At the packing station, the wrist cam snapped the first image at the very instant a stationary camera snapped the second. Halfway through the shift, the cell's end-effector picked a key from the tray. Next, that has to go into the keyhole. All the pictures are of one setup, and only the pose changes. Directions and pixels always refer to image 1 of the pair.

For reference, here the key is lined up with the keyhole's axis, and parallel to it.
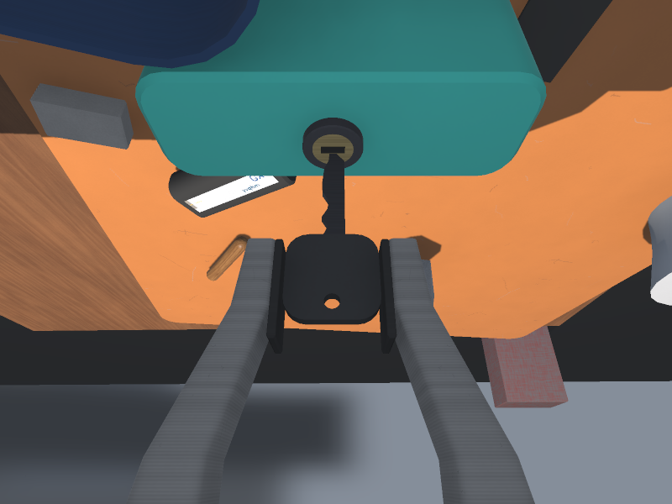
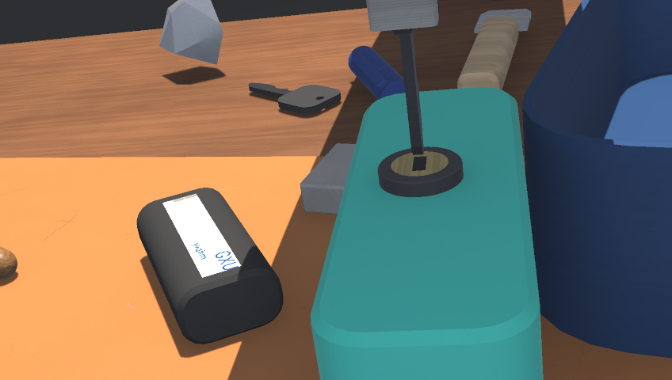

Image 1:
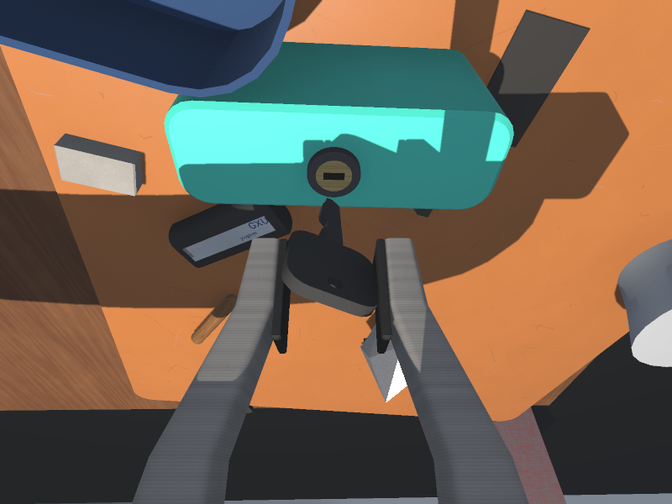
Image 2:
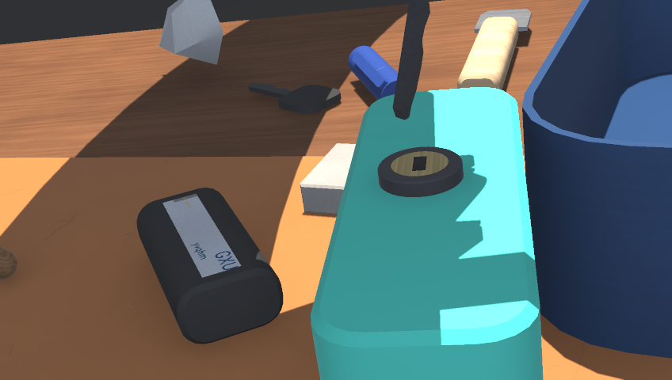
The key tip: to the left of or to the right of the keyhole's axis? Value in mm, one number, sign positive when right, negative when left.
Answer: -2.1
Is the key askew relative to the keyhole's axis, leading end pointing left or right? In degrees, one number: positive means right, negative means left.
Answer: -1.1
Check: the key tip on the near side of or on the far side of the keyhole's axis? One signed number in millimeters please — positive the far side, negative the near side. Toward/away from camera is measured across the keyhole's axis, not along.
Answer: 2.8
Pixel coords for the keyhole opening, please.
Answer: (333, 176)
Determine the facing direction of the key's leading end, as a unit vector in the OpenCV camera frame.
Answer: [-0.04, -0.52, 0.85]

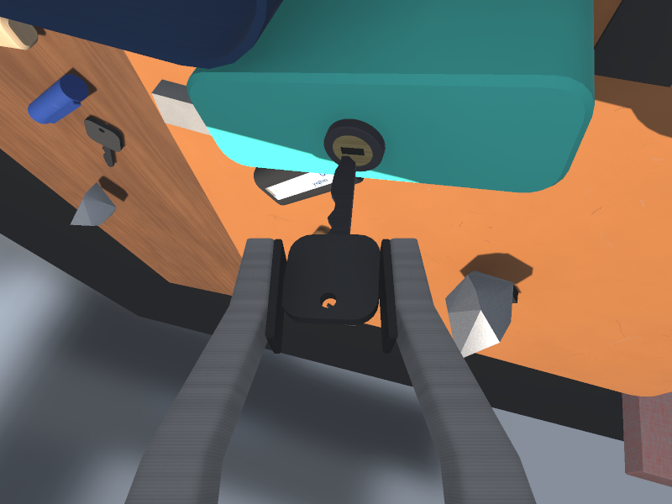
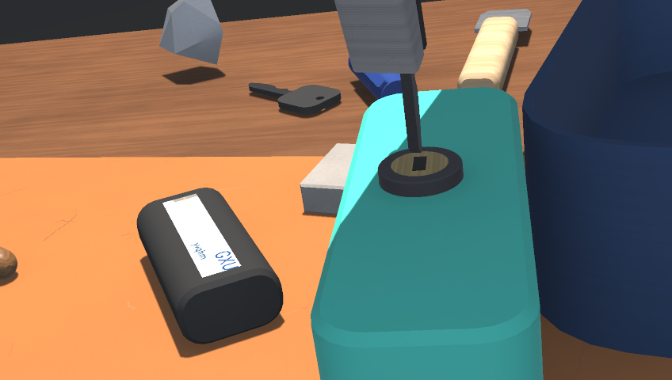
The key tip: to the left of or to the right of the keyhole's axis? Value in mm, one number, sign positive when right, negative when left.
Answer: -1.2
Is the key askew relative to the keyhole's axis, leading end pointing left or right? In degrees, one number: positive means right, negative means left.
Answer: -10.4
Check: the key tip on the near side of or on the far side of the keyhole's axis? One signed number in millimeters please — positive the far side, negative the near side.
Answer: 1.2
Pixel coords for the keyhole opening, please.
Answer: (352, 151)
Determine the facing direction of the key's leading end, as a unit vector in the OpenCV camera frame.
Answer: [0.10, -0.85, 0.52]
